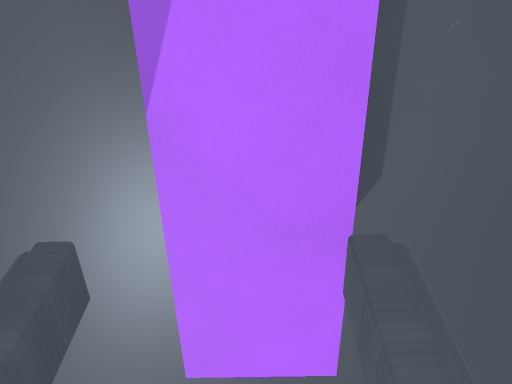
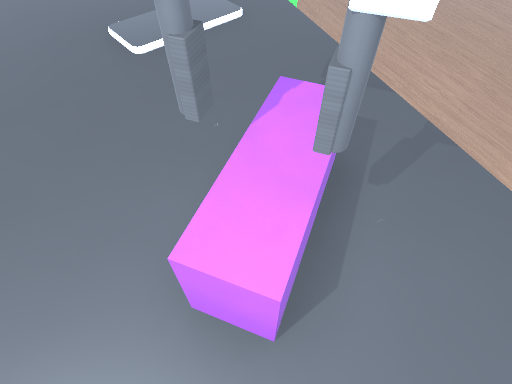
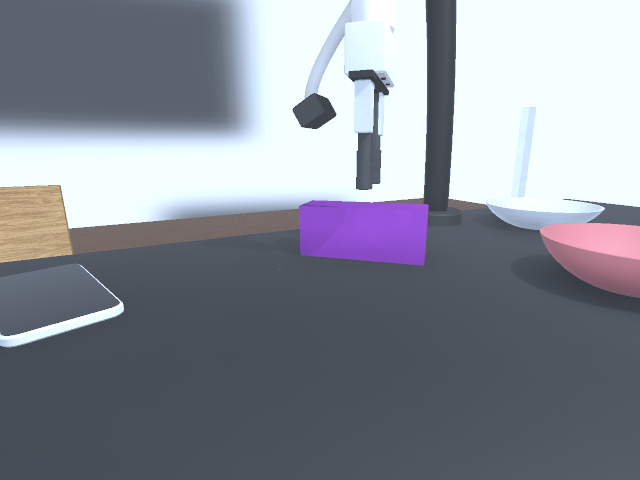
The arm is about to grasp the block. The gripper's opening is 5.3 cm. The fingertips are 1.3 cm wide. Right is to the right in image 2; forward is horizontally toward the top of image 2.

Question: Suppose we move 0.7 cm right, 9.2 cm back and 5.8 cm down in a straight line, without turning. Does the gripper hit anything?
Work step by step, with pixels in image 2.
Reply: Path of the gripper's tip: (259, 125) to (277, 379)
Height above the table: 8.2 cm to 2.4 cm
After 4.3 cm, a finger hits the block at (217, 191).
Answer: Yes
